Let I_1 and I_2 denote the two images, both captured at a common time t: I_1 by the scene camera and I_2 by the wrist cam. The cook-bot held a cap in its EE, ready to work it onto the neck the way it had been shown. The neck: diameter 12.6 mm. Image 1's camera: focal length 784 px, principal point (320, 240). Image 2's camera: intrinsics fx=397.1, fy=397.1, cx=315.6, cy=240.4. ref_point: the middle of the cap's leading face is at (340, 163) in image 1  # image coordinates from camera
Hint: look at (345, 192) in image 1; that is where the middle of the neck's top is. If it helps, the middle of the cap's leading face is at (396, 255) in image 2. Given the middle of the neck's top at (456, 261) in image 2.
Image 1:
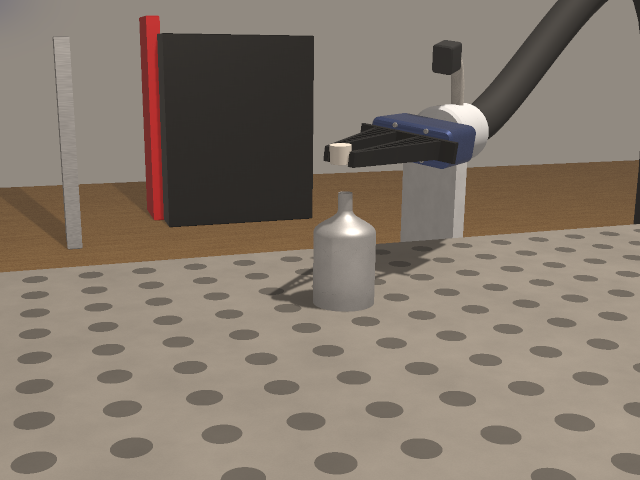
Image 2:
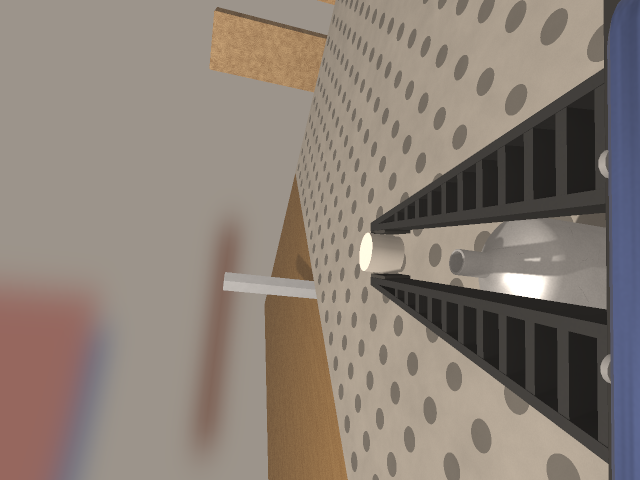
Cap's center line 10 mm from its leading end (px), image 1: (340, 151)
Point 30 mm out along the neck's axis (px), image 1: (346, 158)
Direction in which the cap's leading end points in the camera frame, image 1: [0.01, 0.96, 0.27]
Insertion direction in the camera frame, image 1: [-0.01, 0.97, 0.24]
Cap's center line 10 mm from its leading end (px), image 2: (377, 253)
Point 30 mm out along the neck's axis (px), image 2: (398, 254)
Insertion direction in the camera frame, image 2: [0.96, 0.12, 0.24]
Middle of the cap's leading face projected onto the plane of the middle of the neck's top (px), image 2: (445, 261)
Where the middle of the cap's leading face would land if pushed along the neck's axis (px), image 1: (340, 194)
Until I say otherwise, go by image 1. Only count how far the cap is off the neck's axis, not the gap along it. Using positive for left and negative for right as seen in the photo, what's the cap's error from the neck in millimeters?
+4.6 mm
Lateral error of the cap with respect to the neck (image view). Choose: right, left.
Left
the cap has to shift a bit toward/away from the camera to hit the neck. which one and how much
away, 8.1 mm
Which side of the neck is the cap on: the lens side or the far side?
the lens side
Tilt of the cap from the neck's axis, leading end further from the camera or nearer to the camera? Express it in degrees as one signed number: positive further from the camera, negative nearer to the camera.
2
